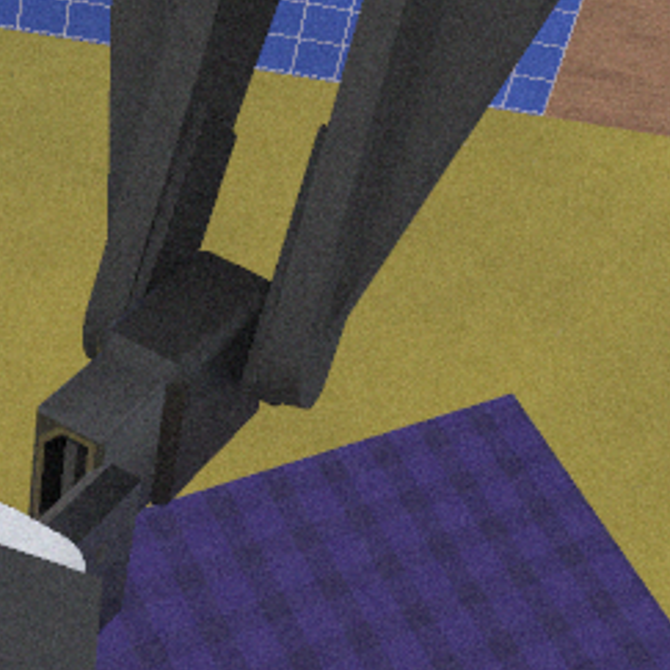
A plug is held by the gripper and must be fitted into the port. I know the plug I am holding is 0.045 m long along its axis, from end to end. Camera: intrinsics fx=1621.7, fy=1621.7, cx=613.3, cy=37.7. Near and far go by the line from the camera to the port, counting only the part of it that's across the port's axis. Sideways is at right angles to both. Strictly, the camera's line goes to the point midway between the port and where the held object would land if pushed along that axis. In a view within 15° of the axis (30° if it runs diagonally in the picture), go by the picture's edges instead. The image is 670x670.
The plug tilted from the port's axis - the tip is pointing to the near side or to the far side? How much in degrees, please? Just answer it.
0°
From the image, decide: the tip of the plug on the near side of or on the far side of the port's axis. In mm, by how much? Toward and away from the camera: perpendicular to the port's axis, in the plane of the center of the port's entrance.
Near side, 37.0 mm
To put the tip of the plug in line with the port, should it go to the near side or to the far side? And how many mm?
Far side, 37.0 mm
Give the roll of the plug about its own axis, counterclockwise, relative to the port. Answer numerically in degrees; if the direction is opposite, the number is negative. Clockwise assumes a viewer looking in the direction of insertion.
-1
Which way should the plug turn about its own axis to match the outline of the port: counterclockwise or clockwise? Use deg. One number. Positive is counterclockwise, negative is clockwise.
1
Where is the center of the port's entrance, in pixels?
(62, 488)
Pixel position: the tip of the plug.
(108, 530)
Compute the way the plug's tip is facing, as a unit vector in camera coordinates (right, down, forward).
[0.37, -0.38, 0.85]
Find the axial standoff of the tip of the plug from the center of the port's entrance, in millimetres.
24.9 mm
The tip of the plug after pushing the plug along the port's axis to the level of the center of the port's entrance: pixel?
(288, 349)
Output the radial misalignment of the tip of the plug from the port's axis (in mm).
37.3 mm
